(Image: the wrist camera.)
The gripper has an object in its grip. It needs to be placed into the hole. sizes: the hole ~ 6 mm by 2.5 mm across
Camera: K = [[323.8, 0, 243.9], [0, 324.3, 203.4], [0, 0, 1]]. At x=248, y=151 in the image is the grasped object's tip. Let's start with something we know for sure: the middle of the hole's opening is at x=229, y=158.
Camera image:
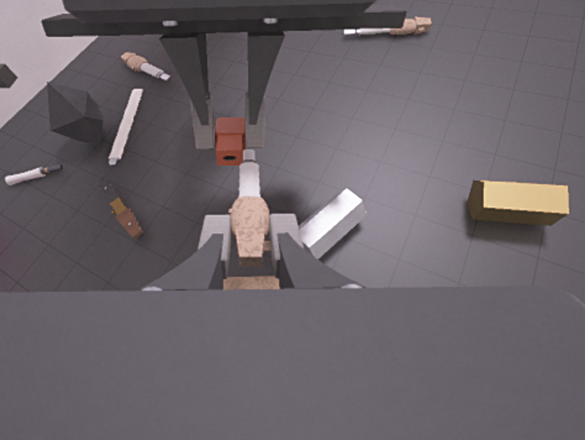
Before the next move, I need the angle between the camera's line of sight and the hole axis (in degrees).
36
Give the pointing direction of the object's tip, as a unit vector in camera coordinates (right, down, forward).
[0.00, -0.69, 0.72]
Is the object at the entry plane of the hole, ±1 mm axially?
yes
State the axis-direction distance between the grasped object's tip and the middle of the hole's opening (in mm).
0.2
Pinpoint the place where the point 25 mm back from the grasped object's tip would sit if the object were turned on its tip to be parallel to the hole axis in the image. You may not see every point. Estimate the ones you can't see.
x=249, y=187
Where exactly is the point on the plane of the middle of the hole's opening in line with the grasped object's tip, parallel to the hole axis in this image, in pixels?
x=248, y=150
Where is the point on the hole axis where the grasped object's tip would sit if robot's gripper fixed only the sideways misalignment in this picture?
x=229, y=158
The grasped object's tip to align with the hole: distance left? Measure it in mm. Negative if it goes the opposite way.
8.7
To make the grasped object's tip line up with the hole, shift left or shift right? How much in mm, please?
8.7 mm left
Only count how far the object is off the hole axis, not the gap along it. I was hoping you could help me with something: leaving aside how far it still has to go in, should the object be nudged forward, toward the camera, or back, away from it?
back
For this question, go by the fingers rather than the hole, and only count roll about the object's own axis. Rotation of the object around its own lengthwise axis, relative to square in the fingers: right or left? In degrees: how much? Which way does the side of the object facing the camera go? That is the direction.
Unclear from this view: probably between 10° left and 21° right. I'd look again from closer, or from another side.
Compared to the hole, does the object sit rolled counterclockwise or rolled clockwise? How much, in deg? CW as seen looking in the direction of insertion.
Unclear from this view: probably between 23° clockwise and 8° counterclockwise. A closer look or another angle would help.
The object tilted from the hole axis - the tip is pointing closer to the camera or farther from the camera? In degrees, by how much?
0°
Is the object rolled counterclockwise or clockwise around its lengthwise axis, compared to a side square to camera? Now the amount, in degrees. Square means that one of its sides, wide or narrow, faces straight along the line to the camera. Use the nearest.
Can't tell exactly from this view: somewhere between 17° clockwise and 13° counterclockwise. A closer look or another angle would help.
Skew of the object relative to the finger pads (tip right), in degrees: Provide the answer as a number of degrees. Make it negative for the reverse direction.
0
